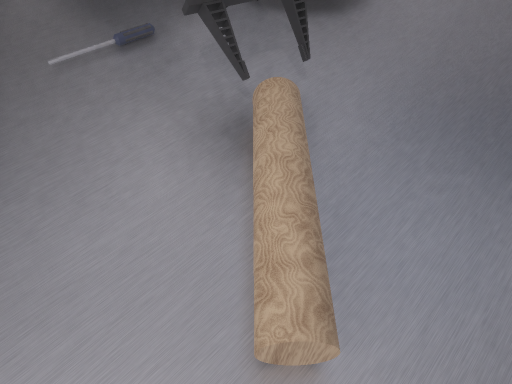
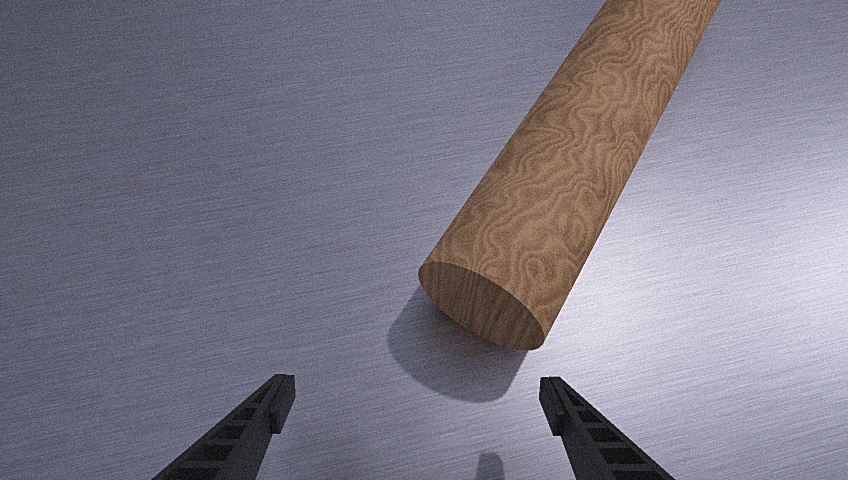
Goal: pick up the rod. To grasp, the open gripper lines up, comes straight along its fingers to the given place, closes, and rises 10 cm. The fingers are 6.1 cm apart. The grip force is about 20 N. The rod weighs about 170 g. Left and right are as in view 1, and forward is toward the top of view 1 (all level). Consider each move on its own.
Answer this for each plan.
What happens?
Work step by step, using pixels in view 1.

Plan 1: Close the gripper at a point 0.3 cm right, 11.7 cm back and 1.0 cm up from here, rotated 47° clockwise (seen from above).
Open fingertips: [246, 141] and [336, 160]
Their height above the table: 4.0 cm
Way in: clear.
The fingers overlap it by 0.4 cm from their tips.
They meet a corner or a slope.
That's too steep for friction to hold.
Answer: It slips out as the fingers close.

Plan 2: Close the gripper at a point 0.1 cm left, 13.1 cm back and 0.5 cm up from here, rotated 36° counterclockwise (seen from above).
Open fingertips: [269, 205] and [299, 142]
Their height above the table: 3.6 cm
Way in: a finger hits the rod at [288, 130].
Answer: A finger hits the rod on the way in.

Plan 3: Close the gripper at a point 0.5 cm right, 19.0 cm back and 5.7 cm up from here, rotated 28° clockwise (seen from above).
Open fingertips: [247, 191] and [387, 187]
Their height above the table: 8.7 cm
Way in: clear.
Between the pads: nothing. They close 6.1 cm short of it.
Answer: The fingers miss it, and close on air.

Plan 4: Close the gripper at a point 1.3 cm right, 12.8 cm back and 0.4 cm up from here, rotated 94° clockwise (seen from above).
Open fingertips: [282, 141] and [333, 202]
Their height above the table: 3.4 cm
Way in: a finger hits the rod at [292, 127].
Answer: A finger hits the rod on the way in.

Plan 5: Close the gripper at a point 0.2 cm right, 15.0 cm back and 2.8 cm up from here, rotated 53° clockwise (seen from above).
Open fingertips: [246, 153] and [350, 184]
Their height above the table: 5.8 cm
Way in: clear.
Between the pads: nothing. They close 2.1 cm to the side of it.
Answer: The fingers miss it, and close on air.

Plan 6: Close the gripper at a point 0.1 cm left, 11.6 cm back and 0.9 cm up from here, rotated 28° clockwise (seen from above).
Open fingertips: [238, 152] and [328, 150]
Their height above the table: 3.9 cm
Way in: clear.
The fingers overlap it by 0.6 cm from their tips.
They meet a corner or a slope.
That's too steep for friction to hold.
Answer: It slips out of the fingers as they lift.
